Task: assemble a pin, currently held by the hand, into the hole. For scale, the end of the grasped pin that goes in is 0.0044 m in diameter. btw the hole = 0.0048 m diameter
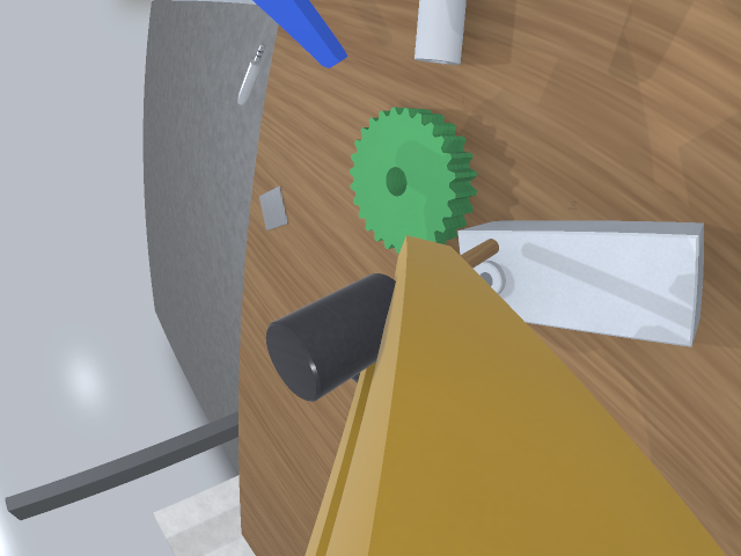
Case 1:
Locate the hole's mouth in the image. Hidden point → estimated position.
(485, 280)

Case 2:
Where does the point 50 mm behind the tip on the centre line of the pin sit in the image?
(356, 326)

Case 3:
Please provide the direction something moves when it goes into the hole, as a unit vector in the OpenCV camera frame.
[0.75, -0.24, 0.62]

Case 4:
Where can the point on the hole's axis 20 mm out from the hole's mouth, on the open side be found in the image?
(442, 299)

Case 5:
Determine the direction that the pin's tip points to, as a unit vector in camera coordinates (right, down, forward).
[0.70, -0.35, 0.62]

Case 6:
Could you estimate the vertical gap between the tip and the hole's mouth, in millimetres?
3.3 mm

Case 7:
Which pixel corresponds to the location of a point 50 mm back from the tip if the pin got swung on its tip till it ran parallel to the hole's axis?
(344, 297)

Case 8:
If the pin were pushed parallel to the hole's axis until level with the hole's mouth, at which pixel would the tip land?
(498, 244)

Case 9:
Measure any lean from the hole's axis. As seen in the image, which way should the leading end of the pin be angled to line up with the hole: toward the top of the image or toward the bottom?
bottom

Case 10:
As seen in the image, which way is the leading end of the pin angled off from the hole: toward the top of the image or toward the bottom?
top

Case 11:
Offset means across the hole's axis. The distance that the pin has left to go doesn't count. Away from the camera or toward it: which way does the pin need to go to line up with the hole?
away

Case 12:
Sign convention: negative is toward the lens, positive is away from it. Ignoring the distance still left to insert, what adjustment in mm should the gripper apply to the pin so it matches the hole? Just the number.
8.7
